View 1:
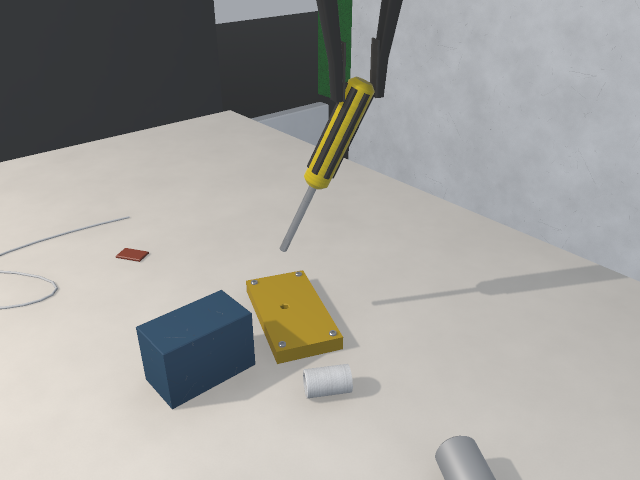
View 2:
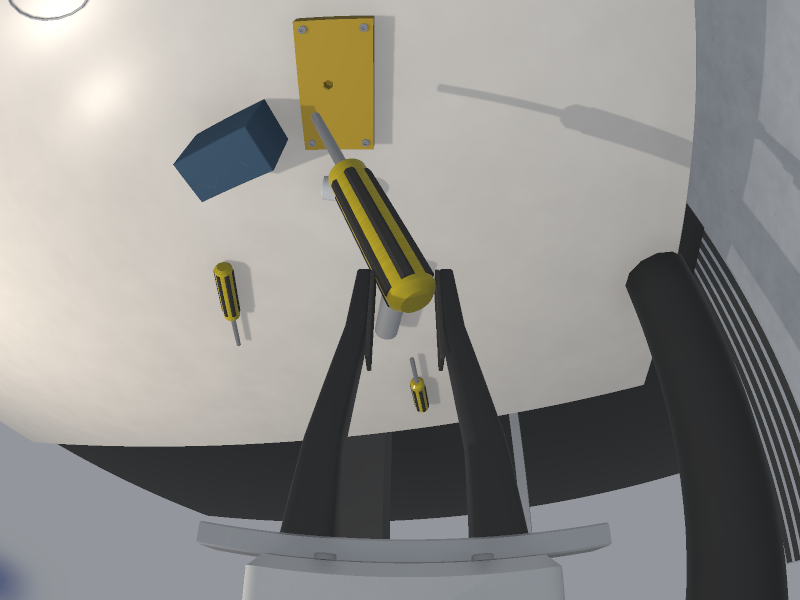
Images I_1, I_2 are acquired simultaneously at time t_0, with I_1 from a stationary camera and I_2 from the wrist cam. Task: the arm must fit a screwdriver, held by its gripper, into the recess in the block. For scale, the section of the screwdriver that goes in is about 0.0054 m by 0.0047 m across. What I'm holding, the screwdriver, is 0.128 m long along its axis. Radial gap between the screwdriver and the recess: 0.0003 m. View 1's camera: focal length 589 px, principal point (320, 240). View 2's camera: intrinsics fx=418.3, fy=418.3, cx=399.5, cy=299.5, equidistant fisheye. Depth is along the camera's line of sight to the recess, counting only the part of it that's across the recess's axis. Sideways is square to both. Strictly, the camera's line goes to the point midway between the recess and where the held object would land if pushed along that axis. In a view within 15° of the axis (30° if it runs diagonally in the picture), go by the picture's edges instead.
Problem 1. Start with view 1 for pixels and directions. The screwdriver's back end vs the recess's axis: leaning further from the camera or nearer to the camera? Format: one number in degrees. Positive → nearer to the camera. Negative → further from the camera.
-1
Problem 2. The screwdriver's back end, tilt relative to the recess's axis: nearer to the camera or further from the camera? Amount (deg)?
further, 1 deg
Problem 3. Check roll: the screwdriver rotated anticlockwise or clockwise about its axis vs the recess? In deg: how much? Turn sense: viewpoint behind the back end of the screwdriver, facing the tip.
Can't tell exactly from this view: probably between 14 deg clockwise and 16 deg anticlockwise. I'd look again from closer, or from another side.
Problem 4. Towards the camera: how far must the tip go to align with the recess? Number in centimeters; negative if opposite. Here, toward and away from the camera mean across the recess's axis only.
0.0
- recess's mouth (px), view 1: (284, 306)
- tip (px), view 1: (282, 250)
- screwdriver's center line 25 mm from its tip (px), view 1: (297, 220)
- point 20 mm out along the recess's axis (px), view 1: (283, 283)
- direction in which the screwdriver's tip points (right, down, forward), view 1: [-0.41, 0.81, 0.41]
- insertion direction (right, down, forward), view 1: [0.00, 0.87, 0.49]
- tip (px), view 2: (315, 116)
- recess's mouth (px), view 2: (328, 85)
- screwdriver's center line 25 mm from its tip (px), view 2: (327, 139)
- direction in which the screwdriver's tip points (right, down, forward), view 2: [-0.39, -0.76, 0.51]
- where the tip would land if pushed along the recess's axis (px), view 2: (328, 85)
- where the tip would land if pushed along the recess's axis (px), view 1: (284, 306)
